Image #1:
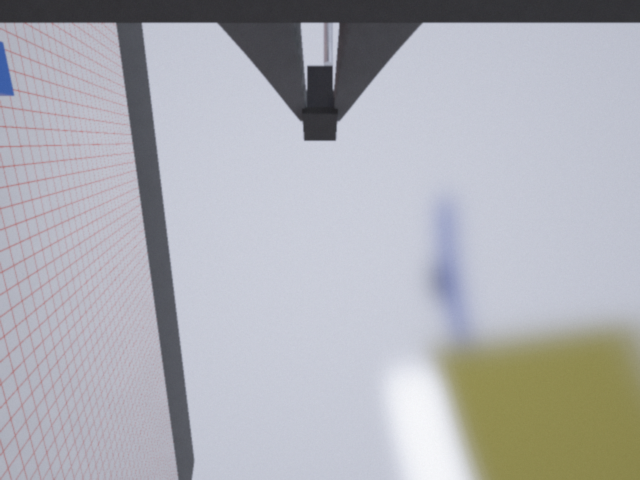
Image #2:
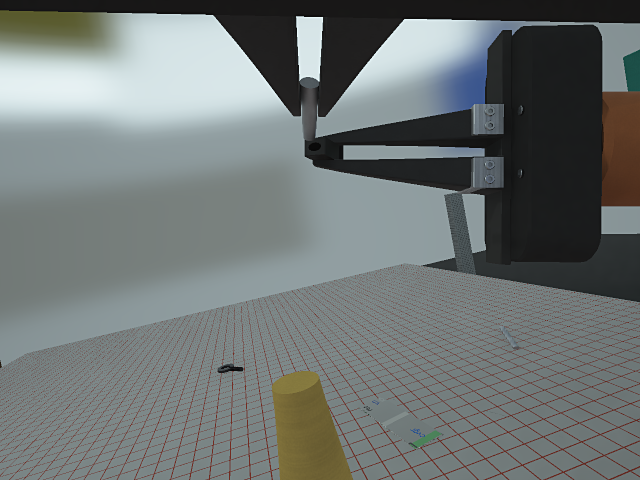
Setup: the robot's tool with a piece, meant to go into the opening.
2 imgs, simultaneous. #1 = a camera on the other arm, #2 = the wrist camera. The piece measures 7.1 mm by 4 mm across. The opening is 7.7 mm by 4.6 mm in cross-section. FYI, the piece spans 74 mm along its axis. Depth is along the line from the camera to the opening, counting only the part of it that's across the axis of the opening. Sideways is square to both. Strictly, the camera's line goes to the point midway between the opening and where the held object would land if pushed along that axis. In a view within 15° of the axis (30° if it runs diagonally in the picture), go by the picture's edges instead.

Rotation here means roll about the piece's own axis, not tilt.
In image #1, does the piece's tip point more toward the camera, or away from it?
toward
